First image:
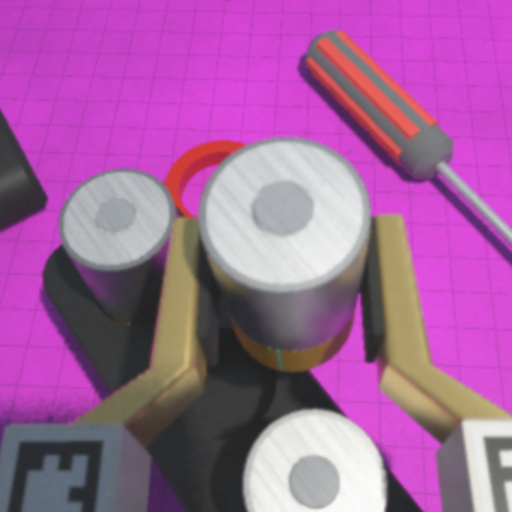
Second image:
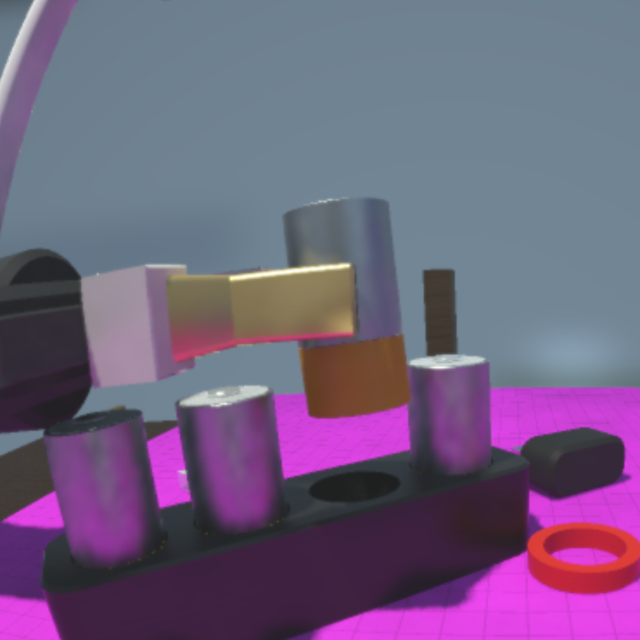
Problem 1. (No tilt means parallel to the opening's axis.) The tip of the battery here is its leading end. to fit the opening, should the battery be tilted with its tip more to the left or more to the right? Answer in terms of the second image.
left
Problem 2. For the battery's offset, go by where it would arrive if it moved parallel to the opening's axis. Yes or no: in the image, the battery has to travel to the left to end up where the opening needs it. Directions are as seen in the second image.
Yes
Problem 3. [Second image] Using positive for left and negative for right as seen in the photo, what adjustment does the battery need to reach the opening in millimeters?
+3 mm
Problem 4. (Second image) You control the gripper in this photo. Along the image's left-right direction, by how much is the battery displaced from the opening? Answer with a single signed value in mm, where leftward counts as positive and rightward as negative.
-3 mm
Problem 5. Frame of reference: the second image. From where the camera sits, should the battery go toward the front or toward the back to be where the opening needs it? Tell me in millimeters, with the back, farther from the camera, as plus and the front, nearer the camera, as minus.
+19 mm
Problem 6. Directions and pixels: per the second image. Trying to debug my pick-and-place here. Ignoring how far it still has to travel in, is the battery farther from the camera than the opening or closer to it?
Closer
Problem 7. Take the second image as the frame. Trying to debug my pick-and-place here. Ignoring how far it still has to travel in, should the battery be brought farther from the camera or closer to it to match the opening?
Farther
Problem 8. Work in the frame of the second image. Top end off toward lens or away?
away
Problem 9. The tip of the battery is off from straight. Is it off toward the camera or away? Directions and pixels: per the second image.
toward
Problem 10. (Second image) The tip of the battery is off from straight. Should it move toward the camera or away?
away
